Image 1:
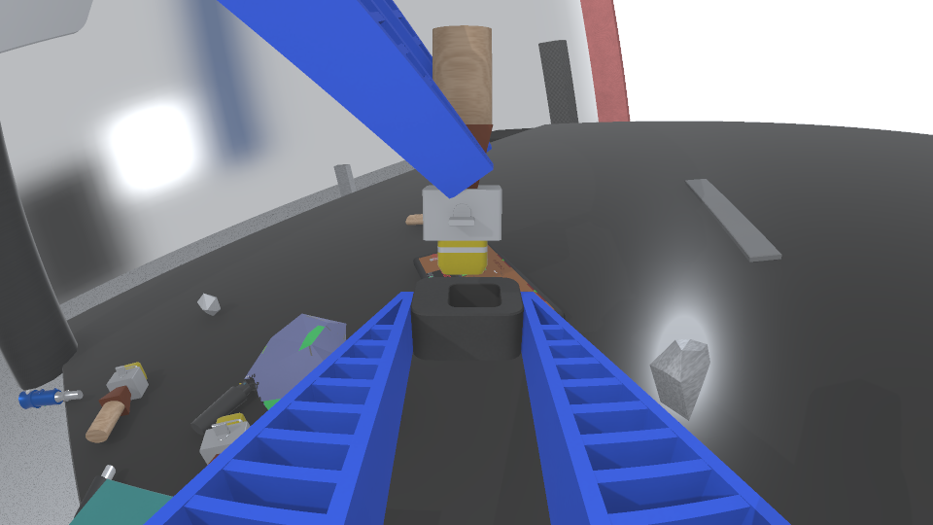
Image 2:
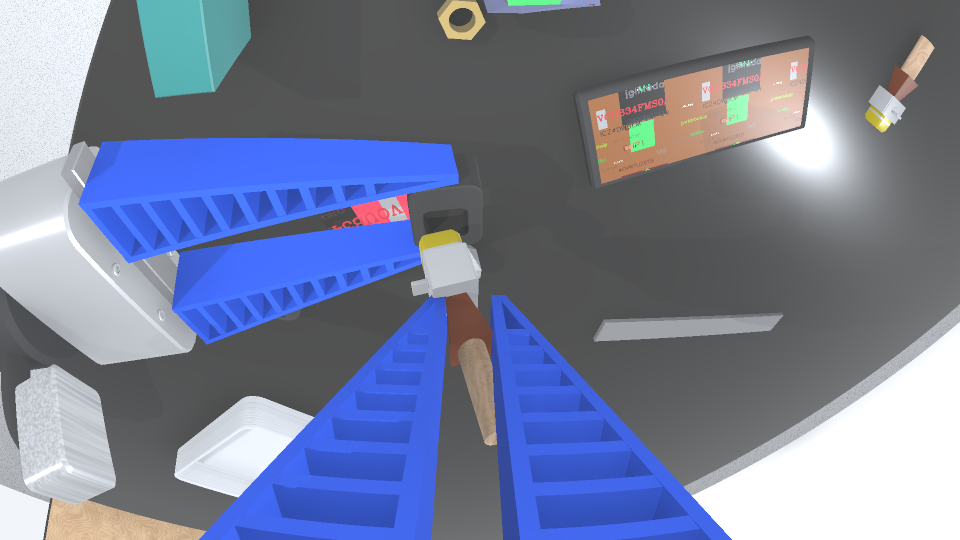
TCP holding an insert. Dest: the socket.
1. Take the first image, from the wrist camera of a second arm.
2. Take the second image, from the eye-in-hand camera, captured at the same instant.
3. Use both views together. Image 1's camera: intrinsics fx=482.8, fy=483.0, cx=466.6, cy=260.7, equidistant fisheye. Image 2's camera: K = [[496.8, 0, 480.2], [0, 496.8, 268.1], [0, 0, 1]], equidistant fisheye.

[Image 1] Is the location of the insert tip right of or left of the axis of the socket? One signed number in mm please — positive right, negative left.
-3.5

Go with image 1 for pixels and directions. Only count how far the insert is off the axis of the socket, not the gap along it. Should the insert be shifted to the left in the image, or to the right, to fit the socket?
It should be shifted to the right.

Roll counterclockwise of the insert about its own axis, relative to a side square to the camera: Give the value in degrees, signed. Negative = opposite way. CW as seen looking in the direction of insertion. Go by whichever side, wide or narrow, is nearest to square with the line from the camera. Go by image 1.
-2

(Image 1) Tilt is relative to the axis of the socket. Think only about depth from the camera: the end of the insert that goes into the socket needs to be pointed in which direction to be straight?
Away from the camera

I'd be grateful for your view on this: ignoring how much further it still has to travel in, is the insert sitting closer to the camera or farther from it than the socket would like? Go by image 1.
closer

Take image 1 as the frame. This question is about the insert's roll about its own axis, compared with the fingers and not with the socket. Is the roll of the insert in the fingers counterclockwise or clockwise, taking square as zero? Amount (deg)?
0 degrees

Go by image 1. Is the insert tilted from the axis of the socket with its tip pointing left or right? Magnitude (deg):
0 degrees

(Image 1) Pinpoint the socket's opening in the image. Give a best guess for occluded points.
(474, 294)

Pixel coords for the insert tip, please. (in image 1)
(463, 269)

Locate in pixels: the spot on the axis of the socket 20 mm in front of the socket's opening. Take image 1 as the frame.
(475, 233)

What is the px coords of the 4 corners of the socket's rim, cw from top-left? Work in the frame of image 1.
(449, 283), (498, 283), (501, 306), (448, 306)

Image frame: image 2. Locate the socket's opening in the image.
(446, 224)

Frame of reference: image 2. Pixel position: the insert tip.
(438, 242)

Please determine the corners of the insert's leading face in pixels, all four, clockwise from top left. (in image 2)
(420, 235), (454, 228), (454, 248), (423, 255)

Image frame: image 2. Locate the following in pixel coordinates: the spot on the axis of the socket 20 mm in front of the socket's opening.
(451, 271)

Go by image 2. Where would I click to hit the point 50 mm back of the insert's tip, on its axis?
(479, 375)

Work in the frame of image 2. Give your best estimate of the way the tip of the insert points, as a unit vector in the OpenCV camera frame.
[-0.28, -0.80, 0.52]

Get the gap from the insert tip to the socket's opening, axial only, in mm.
10.1 mm

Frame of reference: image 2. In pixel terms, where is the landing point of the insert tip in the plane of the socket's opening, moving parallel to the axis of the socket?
(435, 219)

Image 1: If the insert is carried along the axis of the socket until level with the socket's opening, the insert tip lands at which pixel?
(463, 299)
